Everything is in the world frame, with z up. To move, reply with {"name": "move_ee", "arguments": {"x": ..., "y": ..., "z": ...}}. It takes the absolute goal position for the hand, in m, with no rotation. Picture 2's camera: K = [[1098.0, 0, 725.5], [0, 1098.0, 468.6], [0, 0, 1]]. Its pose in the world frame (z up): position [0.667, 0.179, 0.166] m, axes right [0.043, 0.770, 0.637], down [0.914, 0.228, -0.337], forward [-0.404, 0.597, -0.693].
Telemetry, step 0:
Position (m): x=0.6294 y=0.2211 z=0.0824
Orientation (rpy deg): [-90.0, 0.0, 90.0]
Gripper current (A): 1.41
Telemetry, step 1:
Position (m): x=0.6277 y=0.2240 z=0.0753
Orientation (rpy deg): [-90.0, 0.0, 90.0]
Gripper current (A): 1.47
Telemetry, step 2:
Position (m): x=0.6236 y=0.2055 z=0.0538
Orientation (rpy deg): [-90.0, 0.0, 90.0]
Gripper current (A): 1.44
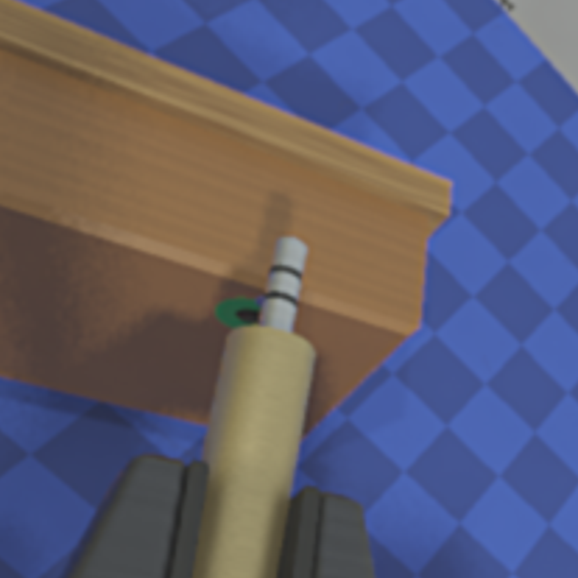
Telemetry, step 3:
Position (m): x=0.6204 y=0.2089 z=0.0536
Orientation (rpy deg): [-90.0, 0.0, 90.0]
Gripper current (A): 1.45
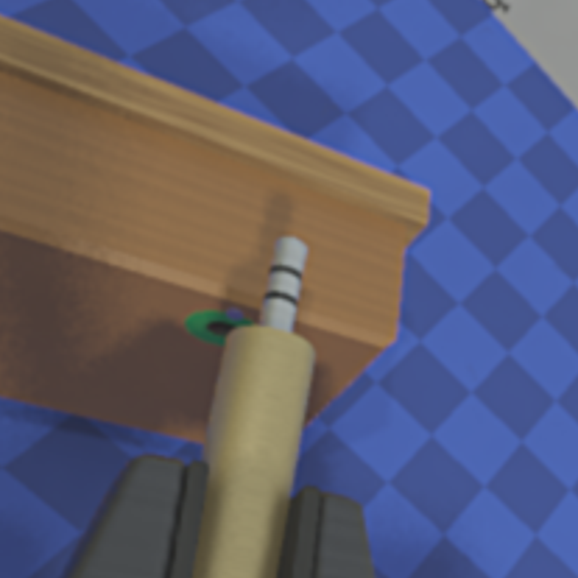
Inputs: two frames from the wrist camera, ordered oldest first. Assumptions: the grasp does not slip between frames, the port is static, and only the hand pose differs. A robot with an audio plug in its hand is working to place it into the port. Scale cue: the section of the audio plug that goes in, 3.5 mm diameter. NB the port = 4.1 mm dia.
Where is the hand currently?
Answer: x=0.6204 y=0.2089 z=0.0536
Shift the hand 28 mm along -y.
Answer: {"name": "move_ee", "arguments": {"x": 0.6204, "y": 0.1809, "z": 0.0536}}
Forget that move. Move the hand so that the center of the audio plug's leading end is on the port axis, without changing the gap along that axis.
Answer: {"name": "move_ee", "arguments": {"x": 0.6204, "y": 0.2089, "z": 0.0279}}
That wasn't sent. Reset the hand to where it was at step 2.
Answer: {"name": "move_ee", "arguments": {"x": 0.6236, "y": 0.2055, "z": 0.0538}}
